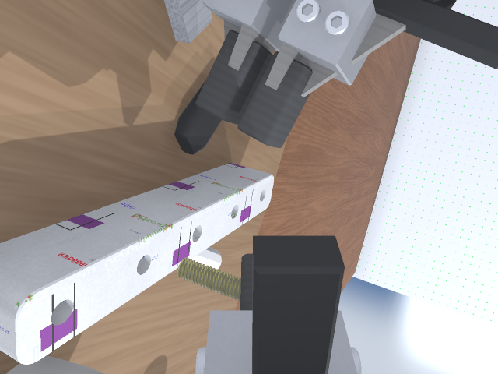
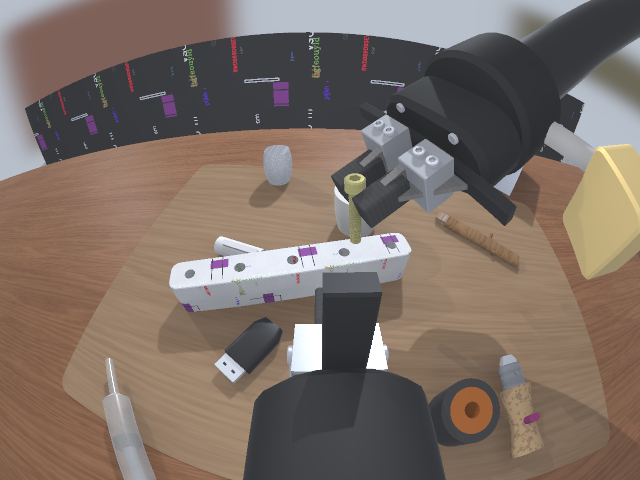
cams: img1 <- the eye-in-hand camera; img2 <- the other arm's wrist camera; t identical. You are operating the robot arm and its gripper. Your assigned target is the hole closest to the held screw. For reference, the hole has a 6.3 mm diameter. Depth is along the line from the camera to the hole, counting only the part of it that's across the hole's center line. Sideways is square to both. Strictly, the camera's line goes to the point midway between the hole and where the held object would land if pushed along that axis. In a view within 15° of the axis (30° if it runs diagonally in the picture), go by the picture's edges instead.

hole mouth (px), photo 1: (144, 264)
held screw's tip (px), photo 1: (182, 267)
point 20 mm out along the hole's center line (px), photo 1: (199, 288)
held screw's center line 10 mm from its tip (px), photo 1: (214, 279)
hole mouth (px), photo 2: (344, 252)
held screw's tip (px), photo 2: (355, 240)
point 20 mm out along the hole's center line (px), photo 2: (347, 225)
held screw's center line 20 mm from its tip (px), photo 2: (355, 209)
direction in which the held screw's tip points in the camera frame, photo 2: [0.09, 0.72, 0.69]
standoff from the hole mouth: 15.3 mm
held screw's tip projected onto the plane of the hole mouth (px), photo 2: (352, 259)
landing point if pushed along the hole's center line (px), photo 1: (139, 249)

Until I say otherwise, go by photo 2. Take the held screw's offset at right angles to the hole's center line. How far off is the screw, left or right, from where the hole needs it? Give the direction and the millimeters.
5.1 mm right

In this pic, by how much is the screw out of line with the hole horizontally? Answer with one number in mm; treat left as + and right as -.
-5.1 mm

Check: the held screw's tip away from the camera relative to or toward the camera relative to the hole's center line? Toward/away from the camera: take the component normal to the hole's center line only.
toward

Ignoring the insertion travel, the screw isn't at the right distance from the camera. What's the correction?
Move it farther from the camera.

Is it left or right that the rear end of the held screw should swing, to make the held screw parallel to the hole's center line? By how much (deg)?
7° right

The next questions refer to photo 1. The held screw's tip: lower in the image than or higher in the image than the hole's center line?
higher

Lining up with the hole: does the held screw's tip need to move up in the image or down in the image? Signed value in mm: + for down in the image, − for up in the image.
3.6
